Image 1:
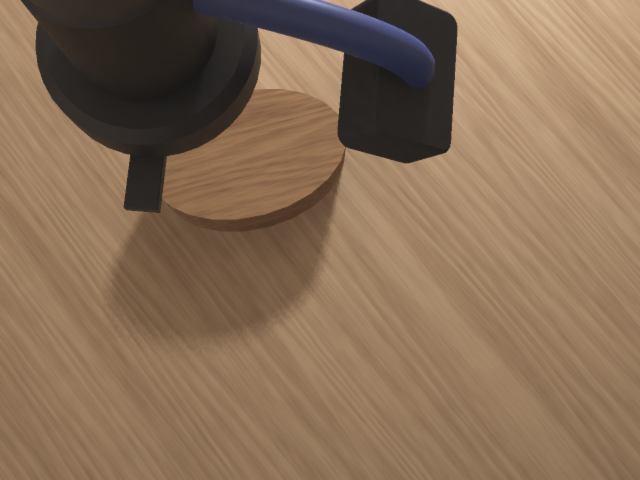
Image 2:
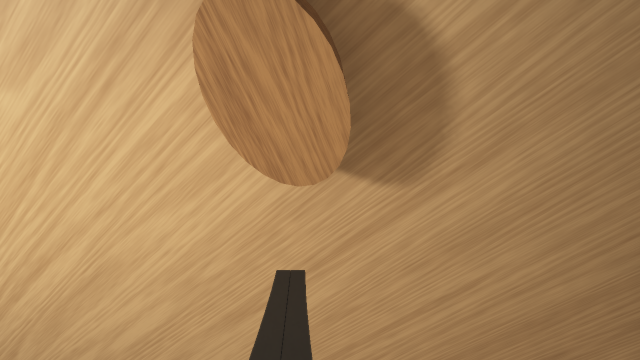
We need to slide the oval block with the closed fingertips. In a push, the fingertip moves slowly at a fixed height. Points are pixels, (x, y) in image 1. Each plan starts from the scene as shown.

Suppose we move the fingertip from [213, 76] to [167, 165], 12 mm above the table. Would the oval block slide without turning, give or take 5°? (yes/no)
no

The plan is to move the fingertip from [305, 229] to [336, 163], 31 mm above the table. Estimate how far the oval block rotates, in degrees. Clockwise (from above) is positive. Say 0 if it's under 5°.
-13

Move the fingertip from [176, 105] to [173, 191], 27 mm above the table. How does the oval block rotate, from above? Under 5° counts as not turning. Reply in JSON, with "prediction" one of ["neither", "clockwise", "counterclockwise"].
{"prediction": "counterclockwise"}

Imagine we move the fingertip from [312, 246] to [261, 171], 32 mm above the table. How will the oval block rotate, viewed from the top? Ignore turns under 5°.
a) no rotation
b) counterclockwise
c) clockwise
a

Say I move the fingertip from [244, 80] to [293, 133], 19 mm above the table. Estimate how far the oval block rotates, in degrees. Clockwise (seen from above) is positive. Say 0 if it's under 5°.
28

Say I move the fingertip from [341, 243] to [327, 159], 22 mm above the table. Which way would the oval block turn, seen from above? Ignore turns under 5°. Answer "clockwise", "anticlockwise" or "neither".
anticlockwise
